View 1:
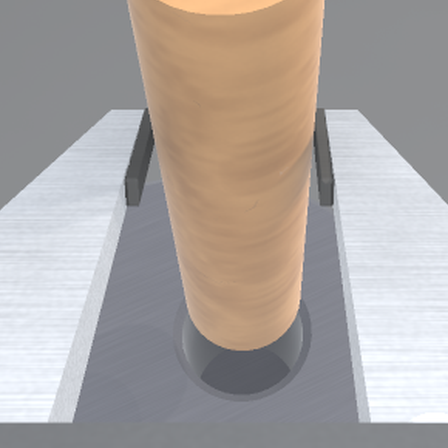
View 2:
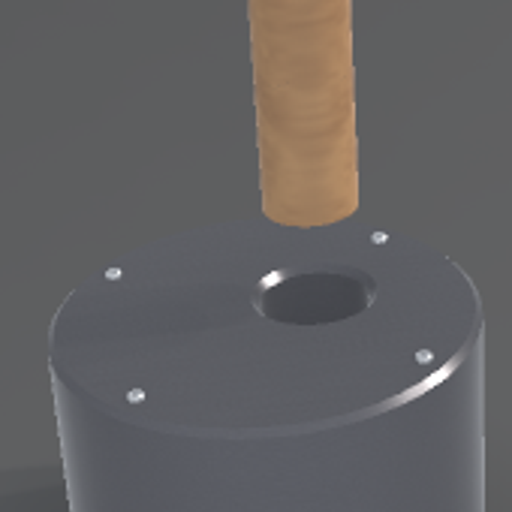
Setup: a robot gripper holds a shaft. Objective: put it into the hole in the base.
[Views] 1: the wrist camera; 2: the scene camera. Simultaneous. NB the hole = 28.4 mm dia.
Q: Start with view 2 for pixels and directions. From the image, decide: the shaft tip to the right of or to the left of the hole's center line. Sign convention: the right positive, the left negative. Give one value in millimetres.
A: 1

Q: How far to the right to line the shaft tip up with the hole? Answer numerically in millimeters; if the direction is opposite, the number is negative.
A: -1

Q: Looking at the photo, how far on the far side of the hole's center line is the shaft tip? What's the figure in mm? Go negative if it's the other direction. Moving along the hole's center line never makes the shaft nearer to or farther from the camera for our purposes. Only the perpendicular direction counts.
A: -1

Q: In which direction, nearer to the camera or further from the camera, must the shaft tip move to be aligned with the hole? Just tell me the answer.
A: Further
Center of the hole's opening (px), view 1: (242, 330)
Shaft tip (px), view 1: (243, 294)
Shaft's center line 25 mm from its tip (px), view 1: (240, 245)
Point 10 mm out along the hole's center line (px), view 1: (241, 315)
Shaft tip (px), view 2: (310, 204)
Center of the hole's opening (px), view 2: (313, 293)
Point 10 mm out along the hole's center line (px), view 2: (311, 258)
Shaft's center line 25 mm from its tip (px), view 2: (305, 110)
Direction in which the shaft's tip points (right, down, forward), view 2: [0.10, 0.78, 0.62]
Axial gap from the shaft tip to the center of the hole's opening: 25 mm
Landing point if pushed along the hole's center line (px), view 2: (316, 294)
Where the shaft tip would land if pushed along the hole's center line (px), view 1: (245, 333)

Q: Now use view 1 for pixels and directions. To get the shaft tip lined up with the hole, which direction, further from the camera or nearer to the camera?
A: Further

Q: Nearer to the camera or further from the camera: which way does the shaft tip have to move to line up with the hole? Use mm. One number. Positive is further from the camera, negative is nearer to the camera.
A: 1
